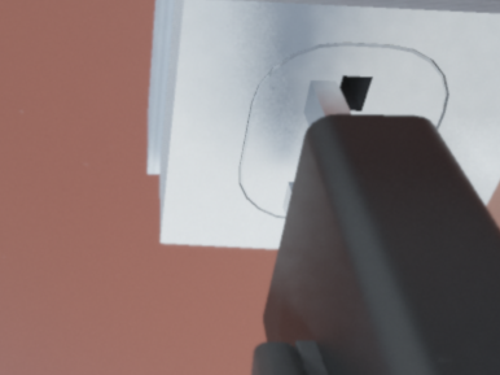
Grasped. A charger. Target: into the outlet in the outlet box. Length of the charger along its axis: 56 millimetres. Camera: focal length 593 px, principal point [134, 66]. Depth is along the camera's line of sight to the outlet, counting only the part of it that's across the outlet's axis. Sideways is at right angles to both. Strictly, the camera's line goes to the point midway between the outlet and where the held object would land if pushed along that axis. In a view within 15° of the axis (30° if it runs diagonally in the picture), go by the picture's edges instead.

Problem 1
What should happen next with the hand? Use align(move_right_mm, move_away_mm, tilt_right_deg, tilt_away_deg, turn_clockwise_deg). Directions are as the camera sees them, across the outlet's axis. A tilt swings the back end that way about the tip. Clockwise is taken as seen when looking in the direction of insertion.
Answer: align(5.3, 6.8, -1, 0, 1)

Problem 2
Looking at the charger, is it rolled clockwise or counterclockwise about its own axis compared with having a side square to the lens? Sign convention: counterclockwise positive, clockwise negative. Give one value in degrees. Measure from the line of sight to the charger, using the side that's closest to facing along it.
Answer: -23.7
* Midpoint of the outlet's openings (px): [337, 142]
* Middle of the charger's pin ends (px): [306, 146]
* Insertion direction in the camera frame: [0.03, -0.56, 0.83]
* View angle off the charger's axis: 43.8°
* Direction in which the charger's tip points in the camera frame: [0.01, -0.56, 0.83]
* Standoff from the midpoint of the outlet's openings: 0.006 m
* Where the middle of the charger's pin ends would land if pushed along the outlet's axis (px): [299, 124]
